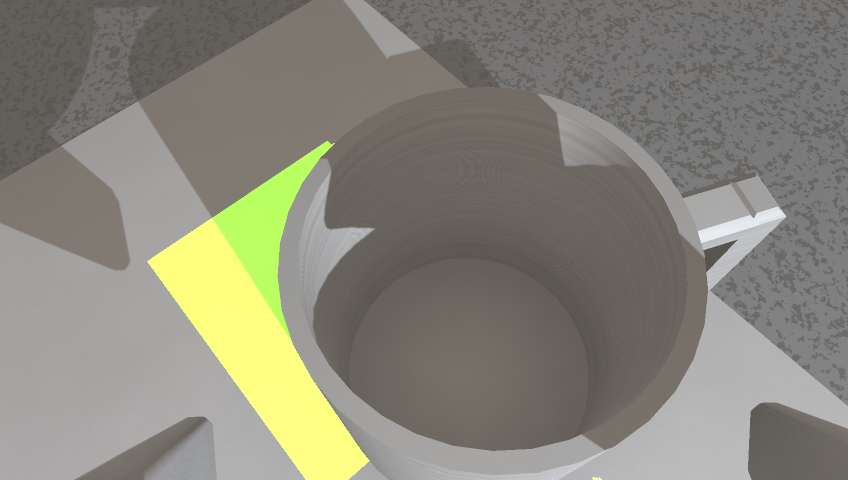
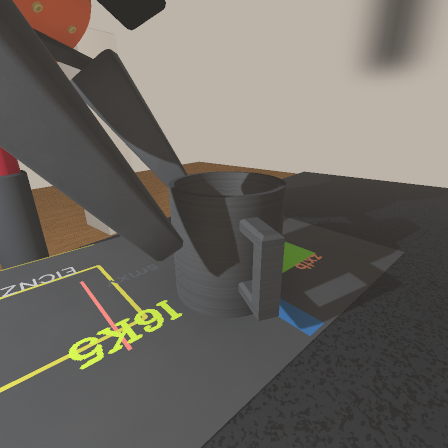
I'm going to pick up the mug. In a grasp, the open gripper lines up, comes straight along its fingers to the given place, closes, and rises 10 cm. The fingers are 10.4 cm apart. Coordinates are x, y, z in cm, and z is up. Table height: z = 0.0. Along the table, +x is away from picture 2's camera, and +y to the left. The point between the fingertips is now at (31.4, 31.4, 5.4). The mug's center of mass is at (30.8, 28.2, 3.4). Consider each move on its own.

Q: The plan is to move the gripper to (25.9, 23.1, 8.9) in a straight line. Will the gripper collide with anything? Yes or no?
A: Yes

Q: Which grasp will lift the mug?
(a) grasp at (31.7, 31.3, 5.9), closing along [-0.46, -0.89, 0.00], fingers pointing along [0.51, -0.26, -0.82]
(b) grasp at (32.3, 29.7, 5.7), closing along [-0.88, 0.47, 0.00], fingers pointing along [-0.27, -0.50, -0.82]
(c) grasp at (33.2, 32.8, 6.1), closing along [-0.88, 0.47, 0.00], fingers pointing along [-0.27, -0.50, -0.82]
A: (b)

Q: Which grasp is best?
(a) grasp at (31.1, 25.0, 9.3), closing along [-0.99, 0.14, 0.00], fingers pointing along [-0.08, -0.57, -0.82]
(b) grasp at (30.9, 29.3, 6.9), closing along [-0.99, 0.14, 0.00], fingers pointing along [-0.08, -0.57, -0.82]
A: (b)
